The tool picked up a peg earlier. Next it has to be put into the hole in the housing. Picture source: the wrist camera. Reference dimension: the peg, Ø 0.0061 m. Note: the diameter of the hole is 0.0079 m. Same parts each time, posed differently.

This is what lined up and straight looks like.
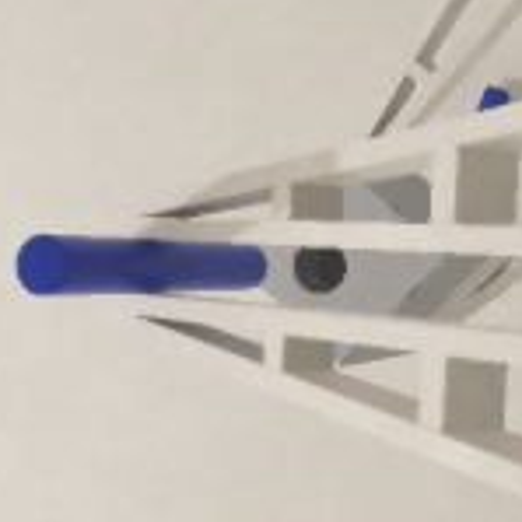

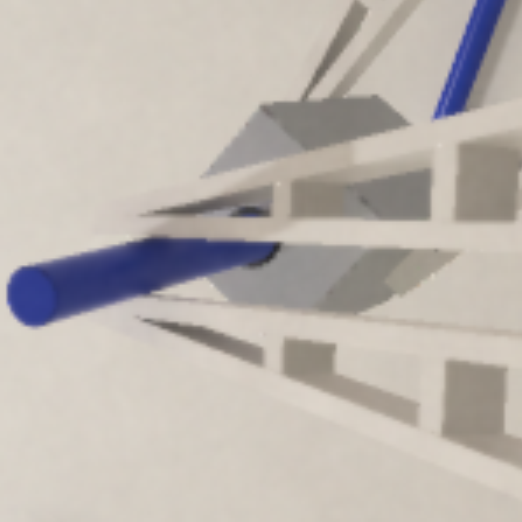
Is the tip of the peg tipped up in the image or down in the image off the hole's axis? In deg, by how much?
0.0°

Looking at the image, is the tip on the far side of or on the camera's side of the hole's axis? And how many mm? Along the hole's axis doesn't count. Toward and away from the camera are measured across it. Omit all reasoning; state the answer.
Camera's side, 0.6 mm

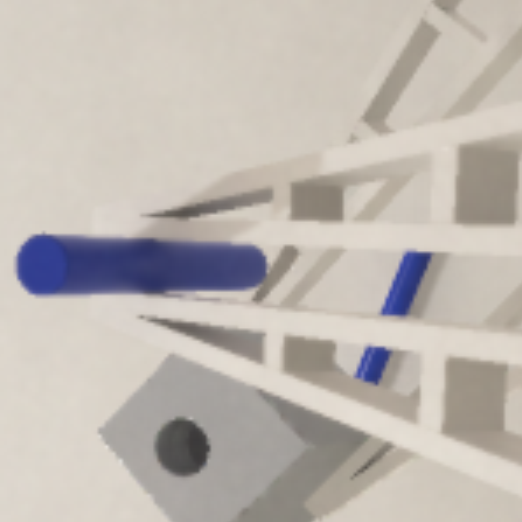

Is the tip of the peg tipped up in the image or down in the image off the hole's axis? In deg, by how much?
Up, 3.9°

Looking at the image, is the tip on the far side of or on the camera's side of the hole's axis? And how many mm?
Camera's side, 11.9 mm

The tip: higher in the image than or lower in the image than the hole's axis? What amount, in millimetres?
Higher, 24.5 mm

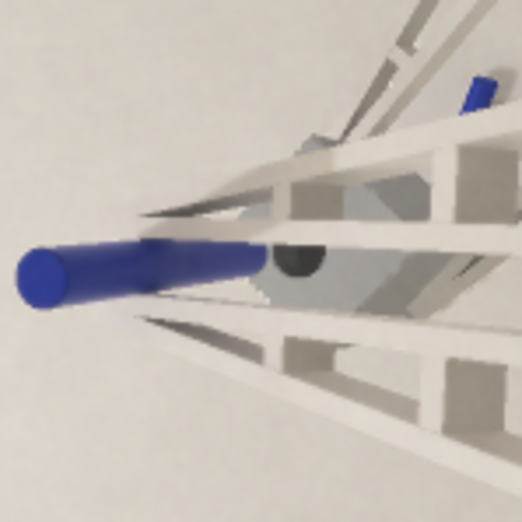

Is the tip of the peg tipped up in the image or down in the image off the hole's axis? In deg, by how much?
Up, 3.3°

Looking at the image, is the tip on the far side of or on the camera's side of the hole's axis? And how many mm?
Camera's side, 2.2 mm

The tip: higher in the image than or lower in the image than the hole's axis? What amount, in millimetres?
Lower, 0.6 mm

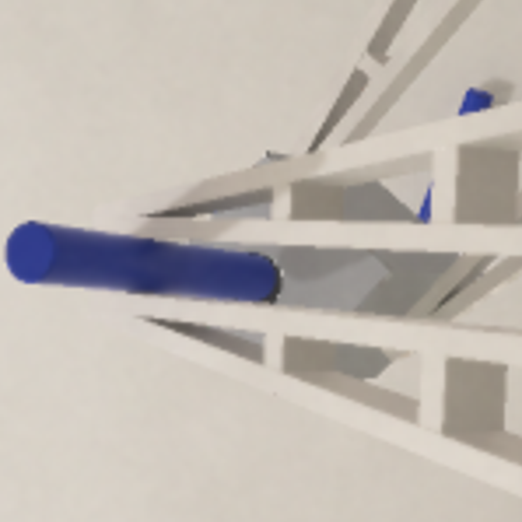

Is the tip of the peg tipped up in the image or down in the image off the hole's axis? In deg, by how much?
Down, 2.4°

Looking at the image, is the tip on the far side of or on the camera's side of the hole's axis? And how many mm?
Camera's side, 1.2 mm

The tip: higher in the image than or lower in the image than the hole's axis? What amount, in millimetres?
Higher, 0.6 mm

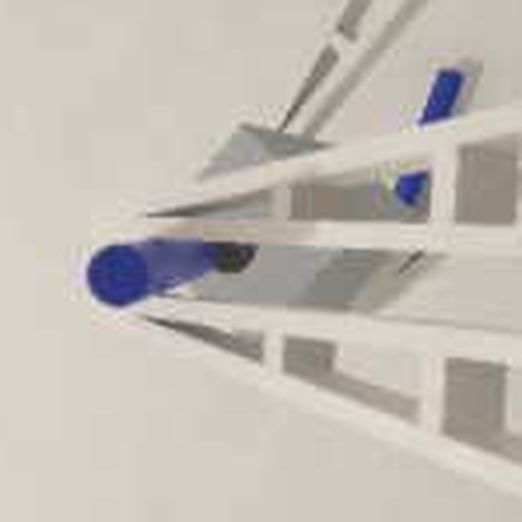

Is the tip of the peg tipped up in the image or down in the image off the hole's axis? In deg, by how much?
Up, 2.0°

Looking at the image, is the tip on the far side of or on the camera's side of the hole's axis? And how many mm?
Far side, 0.6 mm

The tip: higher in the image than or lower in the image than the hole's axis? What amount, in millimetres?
Lower, 1.6 mm
